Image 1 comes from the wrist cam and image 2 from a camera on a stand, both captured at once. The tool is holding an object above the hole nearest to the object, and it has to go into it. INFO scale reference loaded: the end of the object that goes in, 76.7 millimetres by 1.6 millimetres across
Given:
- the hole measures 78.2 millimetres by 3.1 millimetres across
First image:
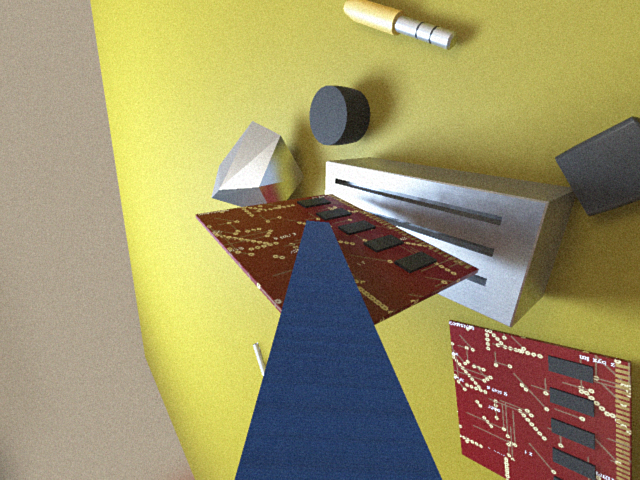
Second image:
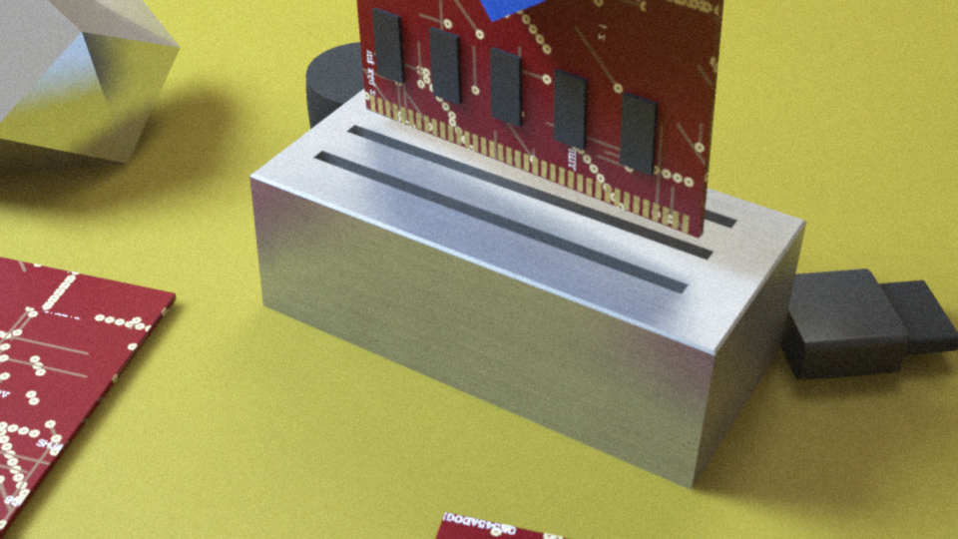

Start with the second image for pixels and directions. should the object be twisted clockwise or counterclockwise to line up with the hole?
counterclockwise

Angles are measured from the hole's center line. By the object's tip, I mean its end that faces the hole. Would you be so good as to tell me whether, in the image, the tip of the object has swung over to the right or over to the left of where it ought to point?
It has swung 3° over to the right.
